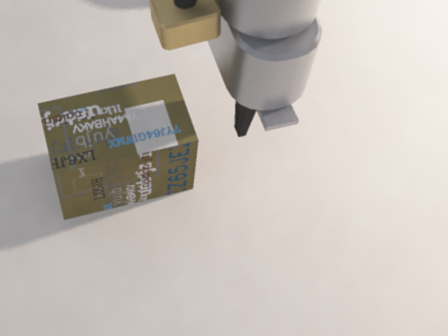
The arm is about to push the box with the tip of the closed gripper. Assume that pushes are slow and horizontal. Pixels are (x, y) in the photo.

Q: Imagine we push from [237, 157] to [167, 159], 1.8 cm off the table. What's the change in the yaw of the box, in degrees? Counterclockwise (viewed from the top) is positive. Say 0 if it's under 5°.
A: 0

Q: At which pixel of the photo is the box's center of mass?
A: [118, 147]

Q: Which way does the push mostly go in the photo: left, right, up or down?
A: left
